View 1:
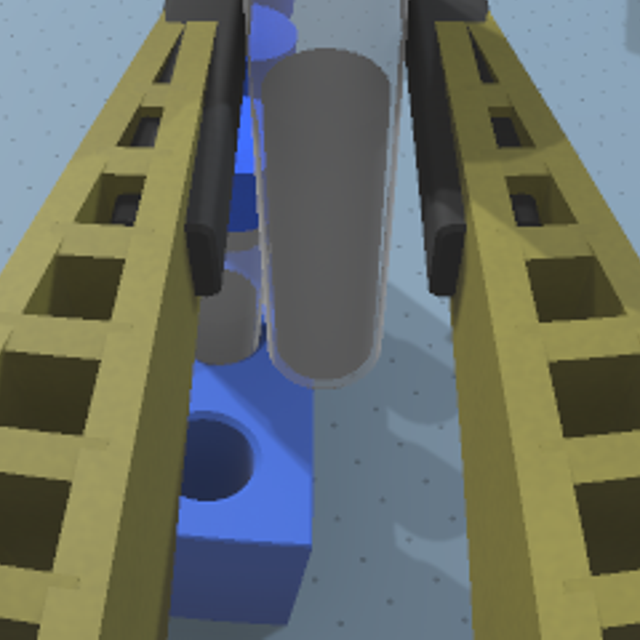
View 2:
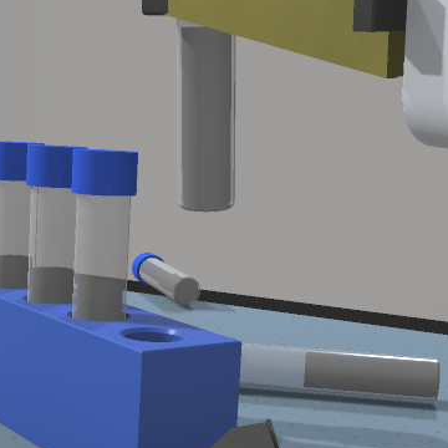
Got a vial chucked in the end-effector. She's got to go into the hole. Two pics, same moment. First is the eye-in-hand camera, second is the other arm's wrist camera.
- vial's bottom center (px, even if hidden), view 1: [324, 345]
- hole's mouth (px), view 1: [205, 456]
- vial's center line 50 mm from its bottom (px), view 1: [325, 130]
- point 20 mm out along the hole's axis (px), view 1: [209, 403]
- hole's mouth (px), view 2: [153, 334]
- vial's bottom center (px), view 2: [206, 206]
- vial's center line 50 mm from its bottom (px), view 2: [206, 50]
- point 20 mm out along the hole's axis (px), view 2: [156, 273]
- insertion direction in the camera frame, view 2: [-0.05, 0.99, 0.12]
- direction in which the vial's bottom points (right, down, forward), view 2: [0.01, 0.97, 0.25]
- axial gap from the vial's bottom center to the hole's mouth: 0.0412 m
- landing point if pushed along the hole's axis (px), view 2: [199, 330]
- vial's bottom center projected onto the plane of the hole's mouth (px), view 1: [297, 464]
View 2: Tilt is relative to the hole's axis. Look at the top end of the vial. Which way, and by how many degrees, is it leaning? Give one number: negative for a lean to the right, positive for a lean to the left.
+3.2°
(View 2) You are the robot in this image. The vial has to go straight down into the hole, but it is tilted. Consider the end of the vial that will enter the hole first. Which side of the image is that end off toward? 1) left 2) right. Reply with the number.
2
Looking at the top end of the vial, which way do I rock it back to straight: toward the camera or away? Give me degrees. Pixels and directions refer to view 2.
Away from the camera, 7.5°
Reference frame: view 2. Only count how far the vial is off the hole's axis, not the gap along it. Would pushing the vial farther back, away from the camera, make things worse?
Yes
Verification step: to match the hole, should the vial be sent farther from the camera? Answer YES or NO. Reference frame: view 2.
NO
